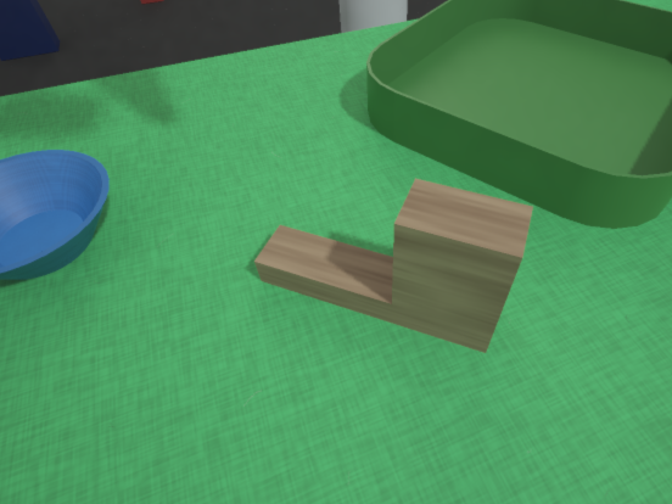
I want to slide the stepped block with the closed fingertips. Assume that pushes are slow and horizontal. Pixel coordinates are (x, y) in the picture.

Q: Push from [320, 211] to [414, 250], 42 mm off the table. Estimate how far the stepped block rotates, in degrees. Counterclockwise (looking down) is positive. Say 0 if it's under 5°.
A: 0
